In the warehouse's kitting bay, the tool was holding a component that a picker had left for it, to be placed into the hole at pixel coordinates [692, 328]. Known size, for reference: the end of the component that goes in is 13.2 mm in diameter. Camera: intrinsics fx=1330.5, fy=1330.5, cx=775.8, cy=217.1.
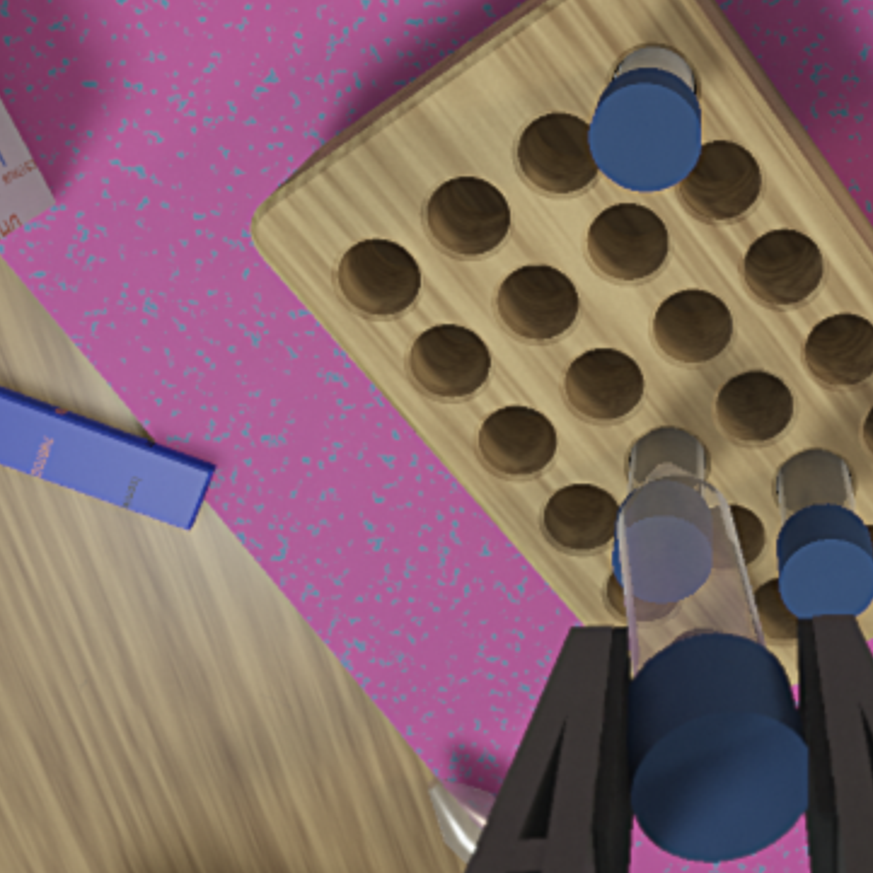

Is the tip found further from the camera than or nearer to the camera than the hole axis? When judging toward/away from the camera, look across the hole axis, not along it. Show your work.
Tip at [665, 474], hole at [692, 328]
Gap along the axis ≈ 65.7 mm
Pushed straight in, it lands at [676, 283]
Its miss has a component of 44.4 px nearer to the camera
Scale that way ≈ 5.4 px/mm
Offset = 44.4 / 5.4 = 8.2 mm
So: nearer
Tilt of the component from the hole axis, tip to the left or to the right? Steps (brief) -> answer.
Tip at [665, 474]
50 mm back along its center line: [717, 752]
If it were straight, that would be at [649, 755]
The difference has a component of 67.3 px to the right
At about 11.28 px/mm, that's 67.3 / 11.28 = 6.0 mm
Its tail end leans asin(6.0 / 50) = 7° that way, so its tip points to the left
So: left
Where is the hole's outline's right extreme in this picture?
[733, 329]
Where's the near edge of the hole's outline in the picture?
[694, 291]
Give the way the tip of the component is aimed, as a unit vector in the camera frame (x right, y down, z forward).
[-0.17, -0.31, 0.93]
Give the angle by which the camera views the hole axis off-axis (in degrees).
23°
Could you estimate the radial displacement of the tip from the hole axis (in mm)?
8.8 mm
